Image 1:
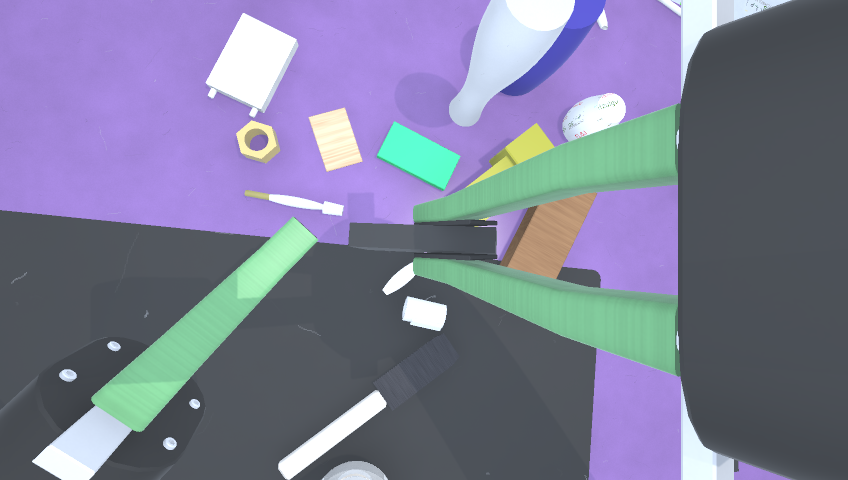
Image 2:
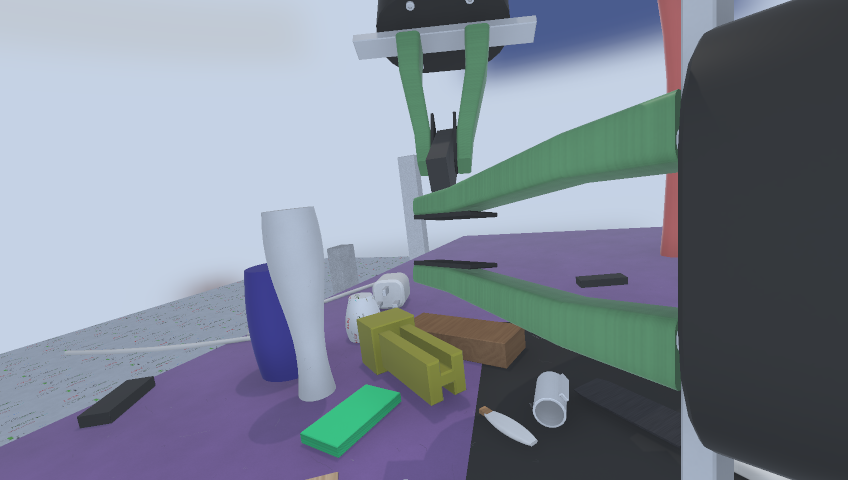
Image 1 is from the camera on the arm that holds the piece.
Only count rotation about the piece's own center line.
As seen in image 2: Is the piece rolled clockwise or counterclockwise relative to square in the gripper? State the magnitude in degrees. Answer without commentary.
counterclockwise, 5 deg
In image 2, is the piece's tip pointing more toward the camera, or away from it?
toward
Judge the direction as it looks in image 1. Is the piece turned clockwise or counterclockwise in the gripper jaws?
clockwise
